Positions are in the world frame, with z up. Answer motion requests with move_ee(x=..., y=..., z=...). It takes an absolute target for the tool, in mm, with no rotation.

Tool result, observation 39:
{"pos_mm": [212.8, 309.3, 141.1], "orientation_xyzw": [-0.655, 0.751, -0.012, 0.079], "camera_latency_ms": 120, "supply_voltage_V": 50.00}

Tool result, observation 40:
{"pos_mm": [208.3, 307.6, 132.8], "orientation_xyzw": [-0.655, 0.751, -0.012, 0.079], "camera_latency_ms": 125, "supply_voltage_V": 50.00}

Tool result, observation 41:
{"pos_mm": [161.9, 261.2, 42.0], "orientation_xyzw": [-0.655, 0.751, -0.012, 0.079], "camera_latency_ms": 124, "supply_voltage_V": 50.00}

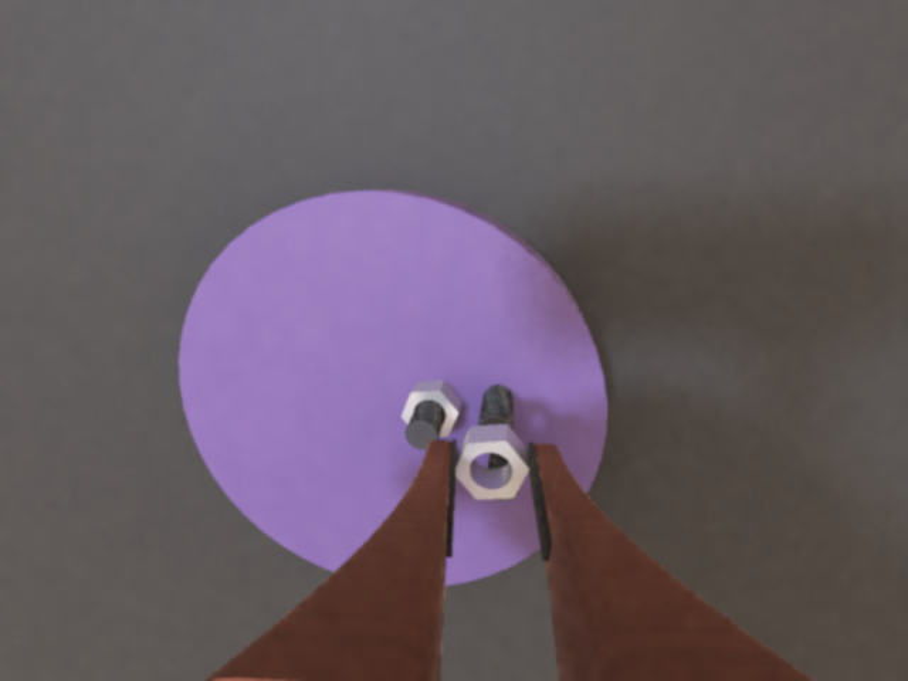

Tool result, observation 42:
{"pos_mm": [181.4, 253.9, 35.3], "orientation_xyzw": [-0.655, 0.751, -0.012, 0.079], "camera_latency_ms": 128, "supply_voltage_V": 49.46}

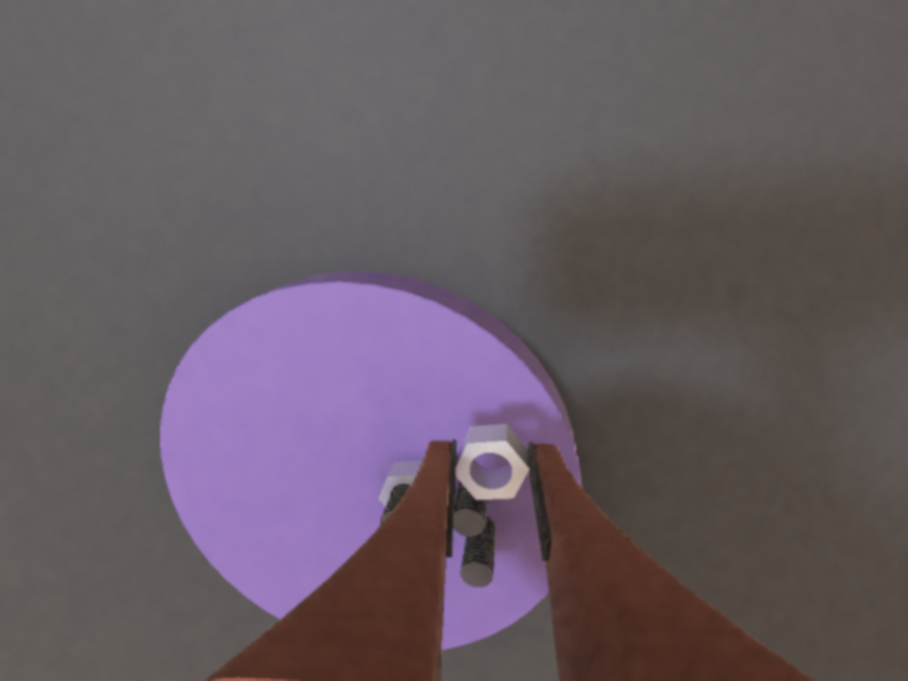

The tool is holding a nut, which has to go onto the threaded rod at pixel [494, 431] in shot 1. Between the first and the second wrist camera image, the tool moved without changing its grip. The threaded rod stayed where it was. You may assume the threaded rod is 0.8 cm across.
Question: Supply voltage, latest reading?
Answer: 49.46 V

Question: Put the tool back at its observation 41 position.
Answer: move_ee(x=161.9, y=261.2, z=42.0)
